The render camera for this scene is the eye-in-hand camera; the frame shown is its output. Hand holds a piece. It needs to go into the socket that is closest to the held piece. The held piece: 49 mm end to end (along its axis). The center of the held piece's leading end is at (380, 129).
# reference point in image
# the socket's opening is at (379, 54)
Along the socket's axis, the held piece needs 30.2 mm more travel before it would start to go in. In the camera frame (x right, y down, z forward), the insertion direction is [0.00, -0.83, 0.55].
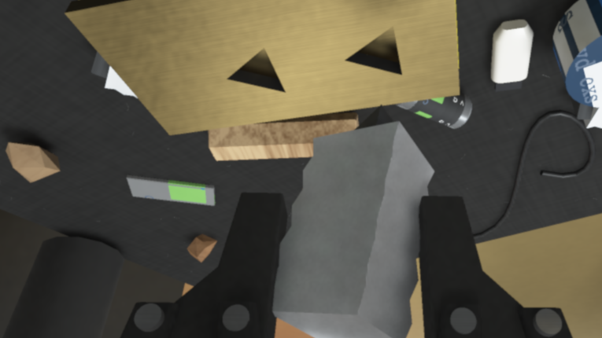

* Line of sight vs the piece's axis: 53°
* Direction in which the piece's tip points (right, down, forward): [0.20, -0.84, 0.50]
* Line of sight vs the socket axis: 41°
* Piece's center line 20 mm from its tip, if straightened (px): (381, 198)
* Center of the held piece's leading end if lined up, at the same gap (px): (381, 136)
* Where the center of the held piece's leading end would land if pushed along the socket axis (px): (378, 46)

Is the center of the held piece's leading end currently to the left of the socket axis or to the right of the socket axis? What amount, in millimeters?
0.4 mm left

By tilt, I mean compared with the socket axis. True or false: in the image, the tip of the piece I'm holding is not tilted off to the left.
True

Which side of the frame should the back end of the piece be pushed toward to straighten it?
Right

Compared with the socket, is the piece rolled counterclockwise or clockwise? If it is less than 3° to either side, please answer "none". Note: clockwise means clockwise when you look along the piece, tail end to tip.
Counterclockwise

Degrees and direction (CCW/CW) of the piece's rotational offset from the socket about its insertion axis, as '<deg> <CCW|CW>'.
18 CCW

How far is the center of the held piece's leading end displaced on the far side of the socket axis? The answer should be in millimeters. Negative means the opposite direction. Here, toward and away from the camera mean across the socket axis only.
-2.9

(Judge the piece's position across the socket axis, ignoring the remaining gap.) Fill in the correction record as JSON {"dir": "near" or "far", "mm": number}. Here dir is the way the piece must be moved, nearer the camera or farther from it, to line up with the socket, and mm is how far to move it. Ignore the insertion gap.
{"dir": "far", "mm": 2.9}

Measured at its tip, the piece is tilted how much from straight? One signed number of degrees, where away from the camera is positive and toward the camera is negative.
-2°

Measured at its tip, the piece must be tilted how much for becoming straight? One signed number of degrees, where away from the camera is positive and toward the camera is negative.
+2°

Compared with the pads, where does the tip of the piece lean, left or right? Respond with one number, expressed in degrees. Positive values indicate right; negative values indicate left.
11
